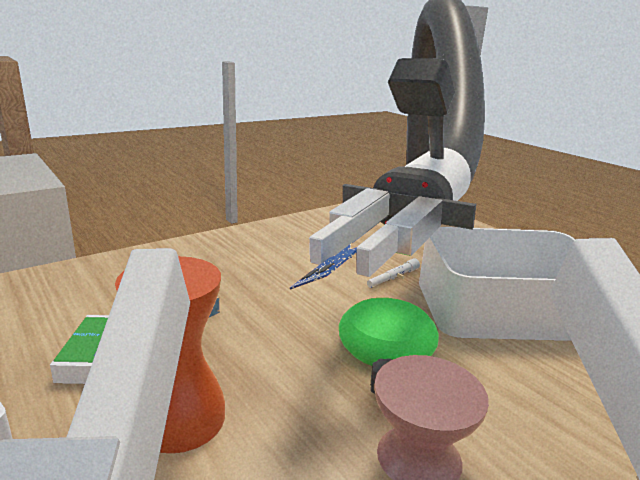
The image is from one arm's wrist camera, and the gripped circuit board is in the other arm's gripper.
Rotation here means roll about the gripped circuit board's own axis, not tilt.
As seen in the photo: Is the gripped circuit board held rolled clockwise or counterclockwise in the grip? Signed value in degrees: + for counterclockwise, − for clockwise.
31
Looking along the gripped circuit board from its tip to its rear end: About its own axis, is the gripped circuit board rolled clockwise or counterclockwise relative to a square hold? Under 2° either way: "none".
Counterclockwise
